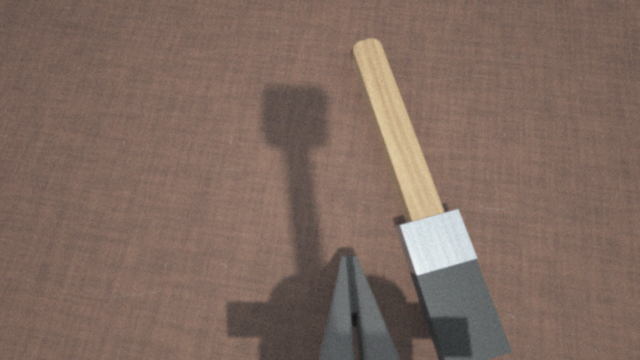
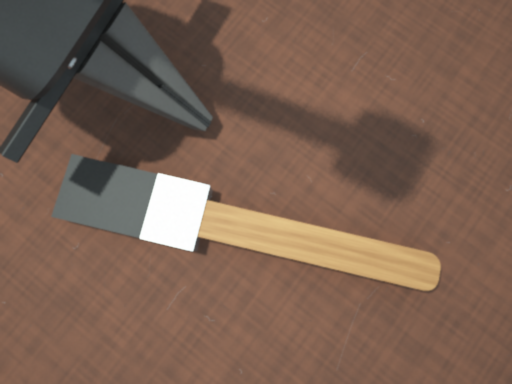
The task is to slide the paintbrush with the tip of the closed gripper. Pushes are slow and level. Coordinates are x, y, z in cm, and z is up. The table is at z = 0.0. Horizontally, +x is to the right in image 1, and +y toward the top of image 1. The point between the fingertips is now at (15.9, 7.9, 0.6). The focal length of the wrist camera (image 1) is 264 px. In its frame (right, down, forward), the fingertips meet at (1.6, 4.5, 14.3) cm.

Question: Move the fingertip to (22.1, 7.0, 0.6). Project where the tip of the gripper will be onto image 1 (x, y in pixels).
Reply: (466, 281)

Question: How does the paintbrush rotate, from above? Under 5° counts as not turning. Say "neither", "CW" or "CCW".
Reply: CCW
